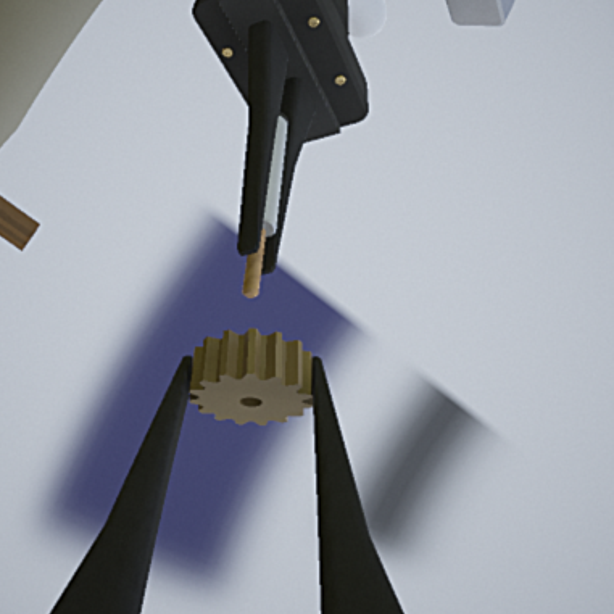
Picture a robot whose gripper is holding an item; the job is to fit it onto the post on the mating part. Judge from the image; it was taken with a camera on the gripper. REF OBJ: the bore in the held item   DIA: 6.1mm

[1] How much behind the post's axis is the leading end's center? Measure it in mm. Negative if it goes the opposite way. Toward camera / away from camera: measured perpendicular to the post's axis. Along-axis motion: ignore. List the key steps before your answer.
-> Leading end at (252, 359), post at (249, 295)
Gap along the axis ≈ 26.8 mm
Pushed straight on, it lands at (262, 279)
Its miss has a component of 17.5 px toward the viewer
Scale that way ≈ 1.82 px/mm
Offset = 17.5 / 1.82 = 9.6 mm
Answer: -9.6
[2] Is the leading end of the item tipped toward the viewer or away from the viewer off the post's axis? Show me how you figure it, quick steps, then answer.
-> If it were straight, the item would be seen about 64° from end-on
It's seen about 61° from end-on
Its tail end leans 64 - 61 = 3° toward the viewer, so its leading end points away from the viewer
Answer: Away
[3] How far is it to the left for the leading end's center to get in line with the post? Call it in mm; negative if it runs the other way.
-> 3.1
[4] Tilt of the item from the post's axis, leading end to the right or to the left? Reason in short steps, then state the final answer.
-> Leading end at (252, 359)
10 mm back along its center line: (251, 393)
If it were straight, that would be at (248, 393)
The difference has a component of 2.1 px to the right
At about 3.81 px/mm, that's 2.1 / 3.81 = 0.6 mm
Its tail end leans asin(0.6 / 10) = 3° that way, so its leading end points to the left
Answer: Left
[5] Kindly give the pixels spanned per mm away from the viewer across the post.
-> 1.7
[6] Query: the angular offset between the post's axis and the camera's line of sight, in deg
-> 57°
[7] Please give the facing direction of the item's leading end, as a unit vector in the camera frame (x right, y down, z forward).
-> [0.01, -0.80, 0.60]
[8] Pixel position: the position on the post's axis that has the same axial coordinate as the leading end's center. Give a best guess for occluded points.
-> (240, 373)
